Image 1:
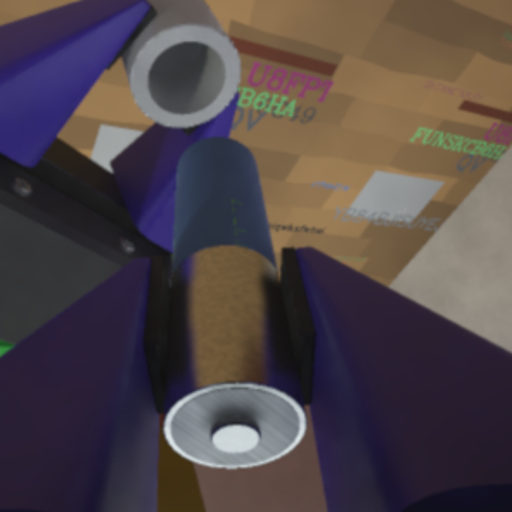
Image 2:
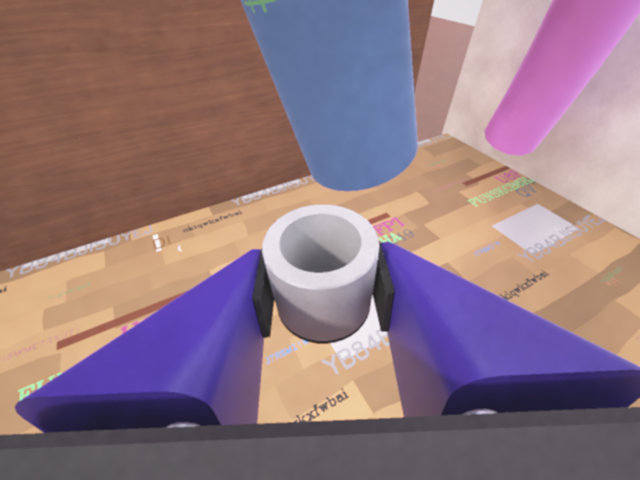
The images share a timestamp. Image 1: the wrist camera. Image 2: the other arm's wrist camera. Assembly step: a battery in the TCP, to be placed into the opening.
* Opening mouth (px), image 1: (187, 79)
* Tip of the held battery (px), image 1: (217, 172)
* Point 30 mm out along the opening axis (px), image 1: (218, 148)
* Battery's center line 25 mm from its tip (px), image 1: (221, 238)
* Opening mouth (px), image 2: (320, 240)
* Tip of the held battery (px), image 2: (361, 155)
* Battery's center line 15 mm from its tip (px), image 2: (340, 65)
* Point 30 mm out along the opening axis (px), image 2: (313, 120)
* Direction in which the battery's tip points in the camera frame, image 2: [0.31, 0.61, 0.73]
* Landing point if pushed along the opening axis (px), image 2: (355, 255)
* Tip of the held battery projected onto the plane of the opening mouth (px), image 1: (191, 112)

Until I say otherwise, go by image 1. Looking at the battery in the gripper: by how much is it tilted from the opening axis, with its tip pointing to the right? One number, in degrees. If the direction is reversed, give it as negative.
+9

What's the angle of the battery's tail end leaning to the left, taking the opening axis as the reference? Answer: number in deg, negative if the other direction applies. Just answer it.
+9

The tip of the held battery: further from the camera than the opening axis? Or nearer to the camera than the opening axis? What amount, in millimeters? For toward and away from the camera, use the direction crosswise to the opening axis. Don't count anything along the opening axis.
9.4 mm further

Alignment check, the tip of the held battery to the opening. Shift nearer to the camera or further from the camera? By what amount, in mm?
9.4 mm nearer

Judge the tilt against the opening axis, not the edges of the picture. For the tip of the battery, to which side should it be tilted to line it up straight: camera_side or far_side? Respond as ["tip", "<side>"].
["tip", "camera_side"]

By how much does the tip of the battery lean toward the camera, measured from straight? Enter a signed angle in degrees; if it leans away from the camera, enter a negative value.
-12°
